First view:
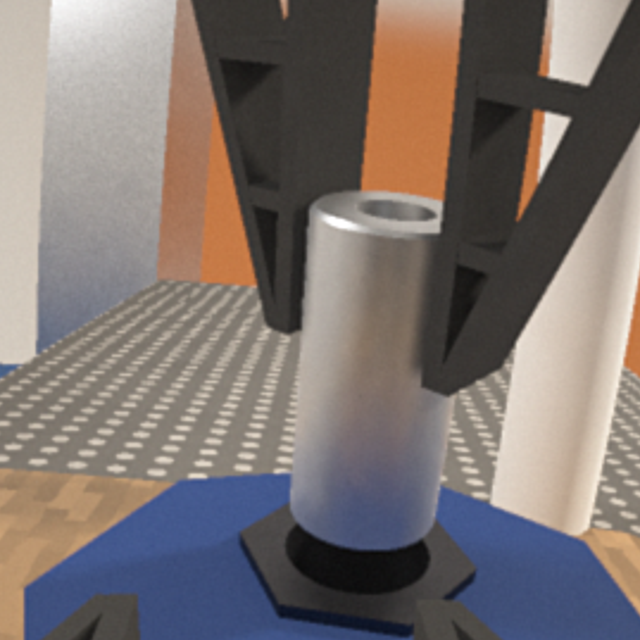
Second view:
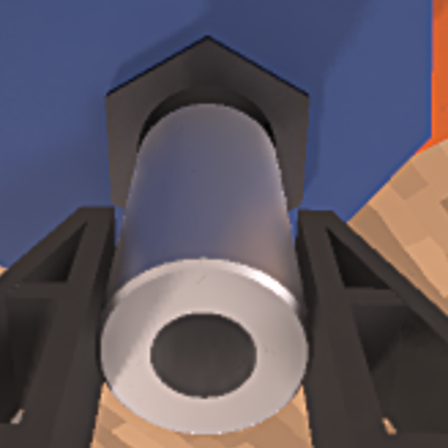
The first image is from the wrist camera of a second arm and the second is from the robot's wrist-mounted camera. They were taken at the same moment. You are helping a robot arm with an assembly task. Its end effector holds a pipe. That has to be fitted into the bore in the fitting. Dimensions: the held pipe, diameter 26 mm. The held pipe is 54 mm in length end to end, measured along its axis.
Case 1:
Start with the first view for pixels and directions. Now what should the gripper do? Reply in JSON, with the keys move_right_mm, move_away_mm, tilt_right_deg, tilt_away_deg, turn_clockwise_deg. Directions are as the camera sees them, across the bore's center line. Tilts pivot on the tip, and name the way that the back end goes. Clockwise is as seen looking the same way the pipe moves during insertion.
{"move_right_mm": 0.1, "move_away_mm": 0.0, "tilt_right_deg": 0, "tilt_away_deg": 0, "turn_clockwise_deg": 0}
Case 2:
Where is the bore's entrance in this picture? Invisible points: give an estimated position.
(357, 549)
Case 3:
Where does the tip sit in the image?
(362, 507)
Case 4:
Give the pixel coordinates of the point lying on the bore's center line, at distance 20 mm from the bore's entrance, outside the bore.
(369, 455)
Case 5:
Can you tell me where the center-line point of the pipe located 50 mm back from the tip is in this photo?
(393, 235)
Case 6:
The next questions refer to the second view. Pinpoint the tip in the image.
(206, 171)
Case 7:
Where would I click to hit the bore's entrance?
(206, 152)
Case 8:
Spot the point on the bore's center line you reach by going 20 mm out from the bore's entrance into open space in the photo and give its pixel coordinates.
(205, 197)
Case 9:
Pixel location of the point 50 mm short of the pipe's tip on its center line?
(203, 335)
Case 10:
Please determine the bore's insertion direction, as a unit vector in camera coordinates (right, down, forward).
[0.03, -0.46, 0.89]
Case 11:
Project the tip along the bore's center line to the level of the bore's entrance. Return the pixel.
(207, 152)
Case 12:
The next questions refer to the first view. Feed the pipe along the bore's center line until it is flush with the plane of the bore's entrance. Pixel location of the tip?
(357, 549)
